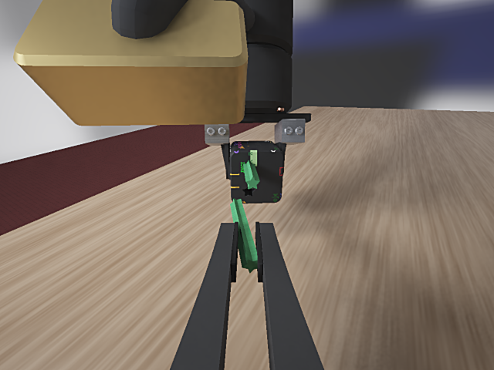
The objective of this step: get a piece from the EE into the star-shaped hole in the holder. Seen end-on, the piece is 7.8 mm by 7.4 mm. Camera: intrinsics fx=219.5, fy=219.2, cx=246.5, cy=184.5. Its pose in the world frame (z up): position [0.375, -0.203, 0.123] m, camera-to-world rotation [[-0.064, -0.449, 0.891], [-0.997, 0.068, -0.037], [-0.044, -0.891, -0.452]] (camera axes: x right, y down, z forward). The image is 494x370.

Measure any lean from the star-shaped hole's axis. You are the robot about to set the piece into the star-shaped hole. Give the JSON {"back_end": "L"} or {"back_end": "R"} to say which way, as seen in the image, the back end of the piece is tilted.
{"back_end": "R"}
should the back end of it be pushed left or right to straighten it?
left
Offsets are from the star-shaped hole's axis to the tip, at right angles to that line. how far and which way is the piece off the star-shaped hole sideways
9.2 mm left
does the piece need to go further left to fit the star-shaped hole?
no
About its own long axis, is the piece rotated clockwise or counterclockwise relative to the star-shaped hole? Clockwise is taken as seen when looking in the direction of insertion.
counterclockwise
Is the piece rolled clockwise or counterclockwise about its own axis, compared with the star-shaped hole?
counterclockwise
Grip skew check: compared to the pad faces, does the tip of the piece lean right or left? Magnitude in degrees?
left, 9°
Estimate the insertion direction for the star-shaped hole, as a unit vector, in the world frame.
[1.00, 0.00, -0.09]
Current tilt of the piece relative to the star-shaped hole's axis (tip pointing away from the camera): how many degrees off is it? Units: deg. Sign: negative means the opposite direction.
-1
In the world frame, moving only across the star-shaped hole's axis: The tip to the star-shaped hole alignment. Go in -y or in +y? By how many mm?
-y, 9.2 mm
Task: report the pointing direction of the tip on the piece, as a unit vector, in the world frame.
[0.99, 0.10, -0.07]
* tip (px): (236, 202)
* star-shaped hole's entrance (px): (248, 191)
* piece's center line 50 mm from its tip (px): (249, 255)
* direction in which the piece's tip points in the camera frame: [-0.16, -0.38, 0.91]
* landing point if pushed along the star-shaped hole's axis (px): (235, 191)
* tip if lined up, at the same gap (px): (250, 202)
